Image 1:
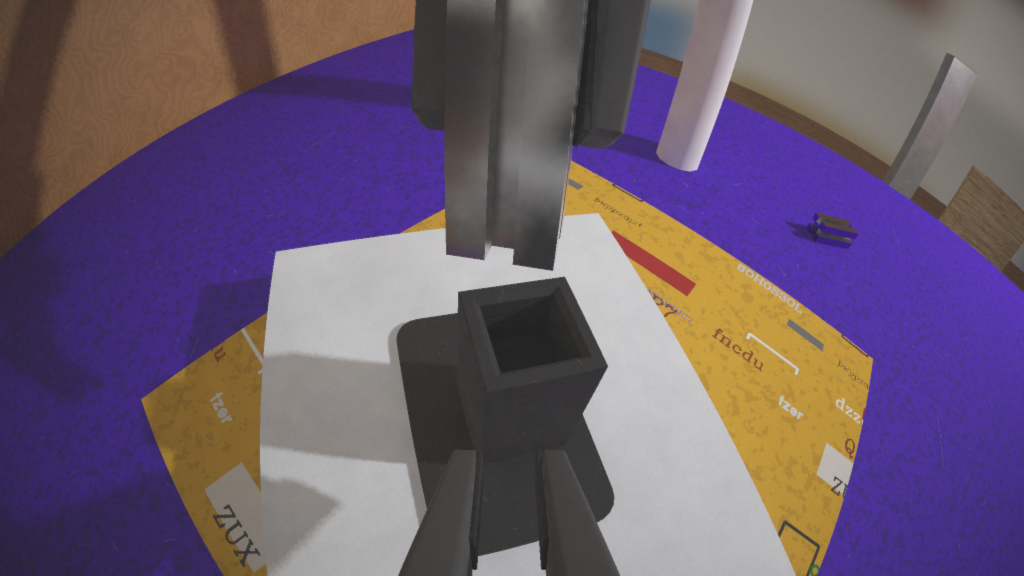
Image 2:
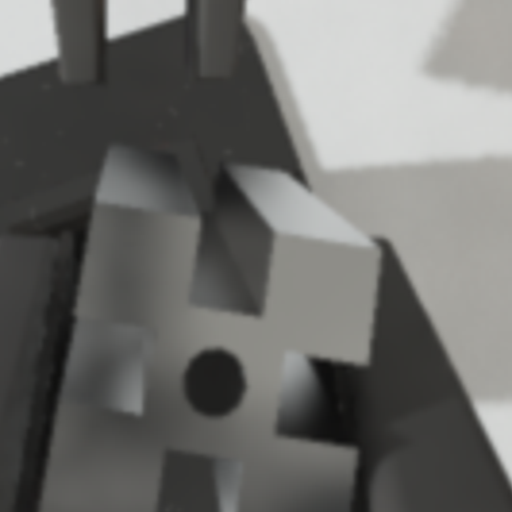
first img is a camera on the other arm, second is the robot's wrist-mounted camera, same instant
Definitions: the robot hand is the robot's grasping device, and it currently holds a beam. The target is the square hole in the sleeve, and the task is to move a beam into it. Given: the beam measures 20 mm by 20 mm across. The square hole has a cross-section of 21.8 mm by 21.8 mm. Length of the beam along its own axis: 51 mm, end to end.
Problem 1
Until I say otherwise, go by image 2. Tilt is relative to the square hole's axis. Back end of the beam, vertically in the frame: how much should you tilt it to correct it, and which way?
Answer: 12°, up

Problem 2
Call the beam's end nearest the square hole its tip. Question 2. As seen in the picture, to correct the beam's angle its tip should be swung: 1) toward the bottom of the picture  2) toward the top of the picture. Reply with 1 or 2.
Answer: 1

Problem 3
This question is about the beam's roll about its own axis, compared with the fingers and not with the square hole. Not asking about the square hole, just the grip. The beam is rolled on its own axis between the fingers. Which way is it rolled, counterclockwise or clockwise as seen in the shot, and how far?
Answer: Clockwise, 9°

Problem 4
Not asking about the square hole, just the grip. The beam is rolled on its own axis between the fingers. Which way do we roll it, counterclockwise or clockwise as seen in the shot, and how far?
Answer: Counterclockwise, 9°

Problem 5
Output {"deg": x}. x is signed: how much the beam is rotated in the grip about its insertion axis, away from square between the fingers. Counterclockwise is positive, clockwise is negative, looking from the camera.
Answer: {"deg": -9}

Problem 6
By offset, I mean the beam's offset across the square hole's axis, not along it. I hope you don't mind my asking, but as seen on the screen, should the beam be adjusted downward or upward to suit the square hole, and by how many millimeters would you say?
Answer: Downward, 2.9 mm

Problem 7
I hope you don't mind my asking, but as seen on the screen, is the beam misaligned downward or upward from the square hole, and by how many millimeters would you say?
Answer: Upward, 2.9 mm

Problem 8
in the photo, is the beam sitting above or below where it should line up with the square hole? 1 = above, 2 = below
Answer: 1

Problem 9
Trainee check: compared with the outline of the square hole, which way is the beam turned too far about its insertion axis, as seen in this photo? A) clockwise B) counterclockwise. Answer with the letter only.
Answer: A

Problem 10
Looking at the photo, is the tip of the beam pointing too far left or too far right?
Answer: It's pointing too far left.

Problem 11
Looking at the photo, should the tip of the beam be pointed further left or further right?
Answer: It should be pointed further right.

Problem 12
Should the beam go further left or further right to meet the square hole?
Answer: left

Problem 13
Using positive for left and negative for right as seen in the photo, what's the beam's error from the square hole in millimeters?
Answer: -8.5 mm
